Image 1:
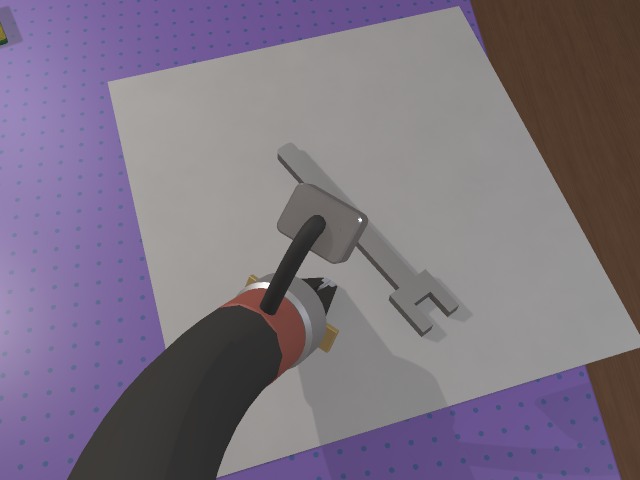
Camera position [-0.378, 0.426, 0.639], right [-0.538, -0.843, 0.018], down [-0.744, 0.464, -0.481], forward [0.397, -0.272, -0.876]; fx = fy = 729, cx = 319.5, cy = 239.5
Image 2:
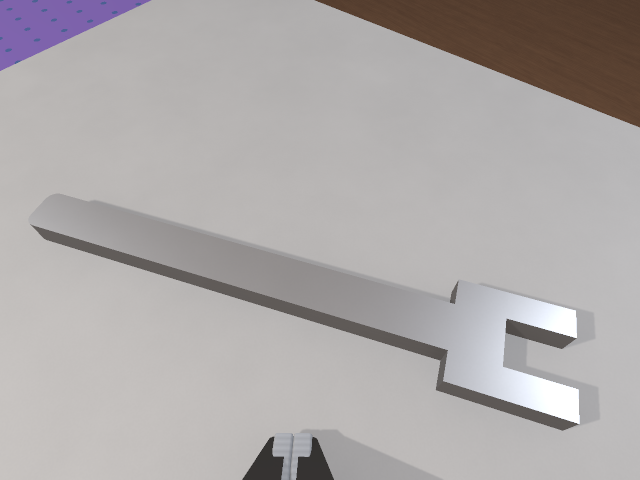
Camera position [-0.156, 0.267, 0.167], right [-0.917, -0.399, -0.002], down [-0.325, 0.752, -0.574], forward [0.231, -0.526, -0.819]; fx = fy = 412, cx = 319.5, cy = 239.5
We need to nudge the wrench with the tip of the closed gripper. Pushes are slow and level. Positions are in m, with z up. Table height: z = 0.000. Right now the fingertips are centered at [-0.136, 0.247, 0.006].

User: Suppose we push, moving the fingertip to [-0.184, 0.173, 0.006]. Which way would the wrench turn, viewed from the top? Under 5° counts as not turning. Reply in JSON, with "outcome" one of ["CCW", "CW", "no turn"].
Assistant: {"outcome": "CCW"}

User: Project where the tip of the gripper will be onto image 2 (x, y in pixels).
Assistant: [469, 313]

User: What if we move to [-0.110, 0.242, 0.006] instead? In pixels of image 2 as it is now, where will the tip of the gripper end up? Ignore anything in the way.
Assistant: [236, 394]

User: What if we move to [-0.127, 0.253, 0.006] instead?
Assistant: [263, 445]
